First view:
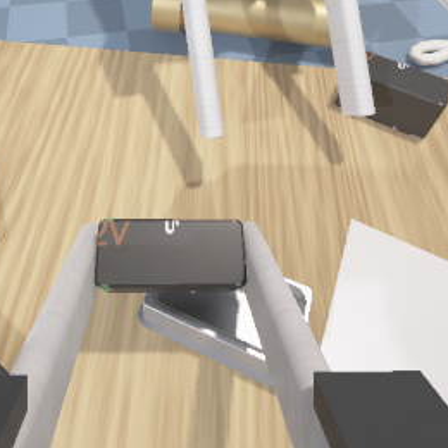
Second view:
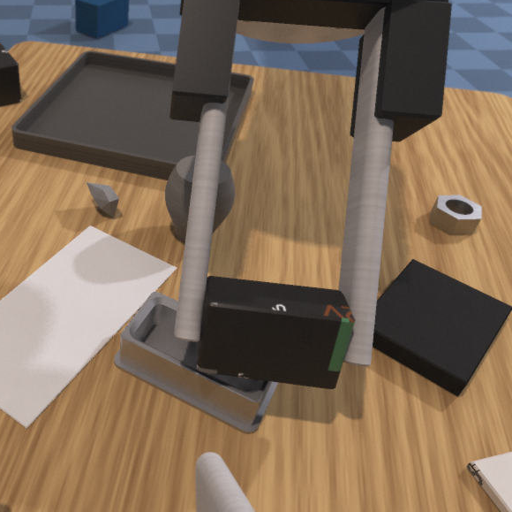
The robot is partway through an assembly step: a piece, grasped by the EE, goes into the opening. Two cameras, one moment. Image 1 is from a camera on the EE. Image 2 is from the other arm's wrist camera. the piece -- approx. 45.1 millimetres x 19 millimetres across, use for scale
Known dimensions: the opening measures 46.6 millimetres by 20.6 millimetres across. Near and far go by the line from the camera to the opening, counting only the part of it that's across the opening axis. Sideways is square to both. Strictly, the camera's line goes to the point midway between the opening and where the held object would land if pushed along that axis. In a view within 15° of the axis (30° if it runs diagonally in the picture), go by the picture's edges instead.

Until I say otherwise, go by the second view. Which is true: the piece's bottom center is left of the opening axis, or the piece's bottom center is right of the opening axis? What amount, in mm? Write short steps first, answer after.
Bottom at (262, 364), opening at (201, 341)
Gap along the axis ≈ 3.9 mm
Pushed straight in, it lands at (260, 371)
Its miss has a component of 64.4 px right
Scale that way ≈ 2.92 px/mm
Offset = 64.4 / 2.92 = 22.1 mm
Answer: right, 22.1 mm
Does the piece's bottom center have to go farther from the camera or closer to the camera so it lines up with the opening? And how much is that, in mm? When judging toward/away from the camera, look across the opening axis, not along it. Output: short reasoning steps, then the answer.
The second view: bottom at (262, 364), opening at (201, 341)
The first view: bottom at (169, 262), opening at (228, 296)
Let g be the gap along the axis, d the offset away from the second view's camera, and s the offset to the right in the second view
s ≈ 22.1 mm
In the second view it looks -3.0 mm out along the axis: 0.64 g + 0.76 d - 0.06 s = -3.0
In the first view it looks 2.2 mm out along the axis: 0.33 g - 0.93 d - 0.19 s = 2.2
Solving: g = 3.9 mm, d = -5.5 mm
Answer: farther, 5.5 mm
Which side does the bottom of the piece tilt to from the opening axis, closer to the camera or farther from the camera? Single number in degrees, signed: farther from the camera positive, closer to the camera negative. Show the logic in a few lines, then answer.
If it were straight, the piece would be seen about 40° from end-on
It's seen about 54° from end-on
Its tail end leans 54 - 40 = 14° farther from the camera, so its bottom points closer to the camera
Answer: -14
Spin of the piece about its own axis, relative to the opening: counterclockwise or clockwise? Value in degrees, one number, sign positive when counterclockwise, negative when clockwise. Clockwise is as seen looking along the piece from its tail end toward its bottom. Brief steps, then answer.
Across its bottom, its midline runs from (198, 356) to (327, 372)
Matched to the opening, that would run from (203, 342) to (327, 388)
So it's rolled about 23° counterclockwise
Answer: 23
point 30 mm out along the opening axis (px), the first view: (239, 261)
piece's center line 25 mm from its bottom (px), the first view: (170, 252)
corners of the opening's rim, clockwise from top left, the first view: (176, 242), (302, 294), (289, 359), (154, 297)
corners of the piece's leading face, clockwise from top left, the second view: (198, 341), (322, 357), (333, 389), (198, 371)
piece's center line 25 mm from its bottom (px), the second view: (275, 302)
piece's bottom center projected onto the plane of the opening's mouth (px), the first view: (169, 266)
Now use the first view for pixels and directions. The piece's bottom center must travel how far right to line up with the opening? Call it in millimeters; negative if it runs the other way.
22.1
